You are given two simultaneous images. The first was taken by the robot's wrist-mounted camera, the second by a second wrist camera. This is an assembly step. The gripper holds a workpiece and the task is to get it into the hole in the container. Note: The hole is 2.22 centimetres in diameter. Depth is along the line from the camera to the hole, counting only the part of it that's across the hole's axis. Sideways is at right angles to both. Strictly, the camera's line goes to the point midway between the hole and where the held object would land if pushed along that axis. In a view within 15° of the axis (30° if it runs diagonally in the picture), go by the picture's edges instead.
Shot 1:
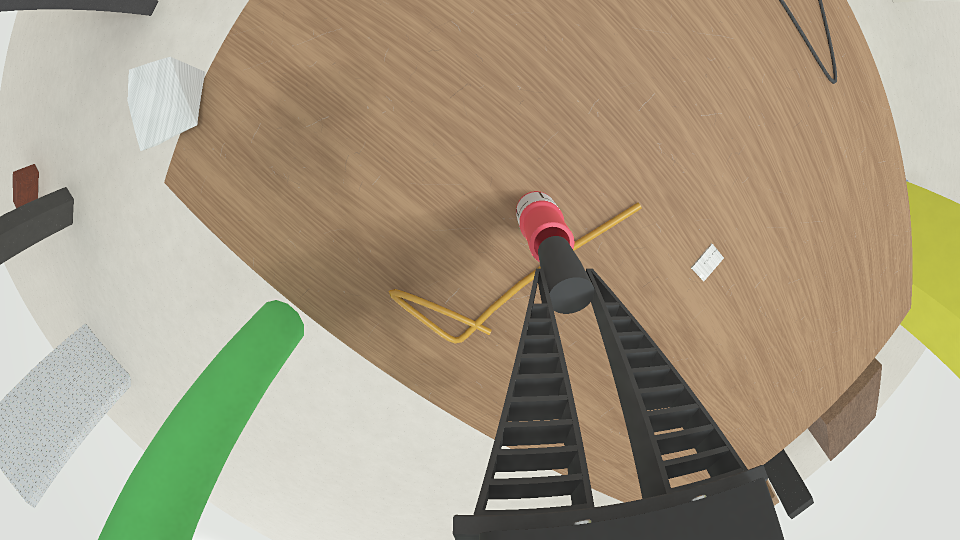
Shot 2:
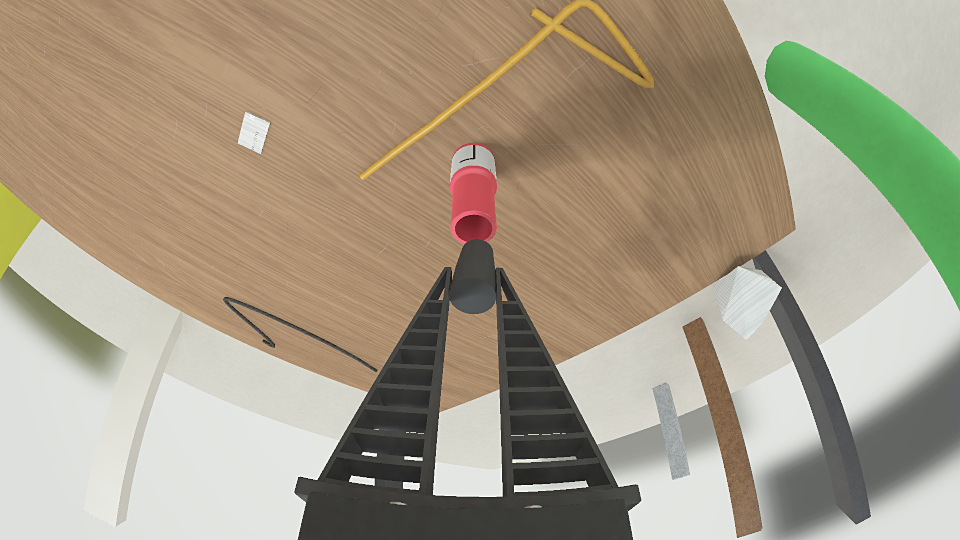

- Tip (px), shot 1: (553, 249)
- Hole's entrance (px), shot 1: (552, 244)
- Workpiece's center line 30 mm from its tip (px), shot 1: (567, 284)
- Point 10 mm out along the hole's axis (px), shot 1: (555, 250)
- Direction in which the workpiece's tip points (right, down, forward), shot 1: [-0.05, -0.61, 0.79]
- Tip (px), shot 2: (477, 252)
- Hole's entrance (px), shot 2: (473, 229)
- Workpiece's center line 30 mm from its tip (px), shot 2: (473, 285)
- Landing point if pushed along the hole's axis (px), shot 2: (477, 232)
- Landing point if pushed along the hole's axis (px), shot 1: (549, 239)
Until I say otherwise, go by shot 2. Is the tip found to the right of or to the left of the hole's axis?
Right
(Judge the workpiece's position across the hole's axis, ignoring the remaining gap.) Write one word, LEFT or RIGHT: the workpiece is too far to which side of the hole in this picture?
RIGHT
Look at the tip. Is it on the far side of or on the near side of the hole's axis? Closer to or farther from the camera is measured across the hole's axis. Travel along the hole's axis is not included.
Far side
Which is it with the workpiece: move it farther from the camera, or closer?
Move it closer to the camera, 3 mm.
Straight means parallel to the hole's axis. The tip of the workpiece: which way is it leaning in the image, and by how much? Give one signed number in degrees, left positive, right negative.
-4°
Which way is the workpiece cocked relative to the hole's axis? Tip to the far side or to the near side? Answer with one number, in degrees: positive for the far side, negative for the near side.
13
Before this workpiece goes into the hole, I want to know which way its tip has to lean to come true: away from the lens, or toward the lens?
Toward the lens
